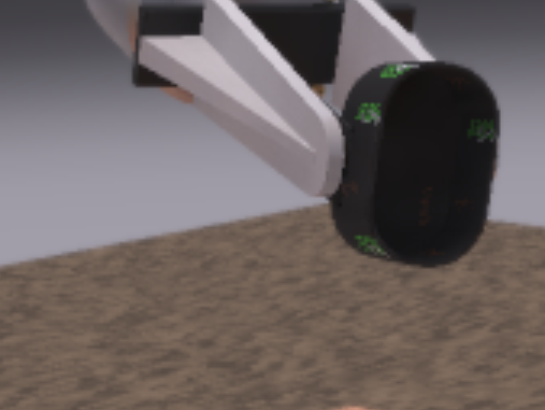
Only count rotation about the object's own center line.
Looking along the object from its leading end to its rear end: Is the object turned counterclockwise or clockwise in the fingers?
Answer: clockwise
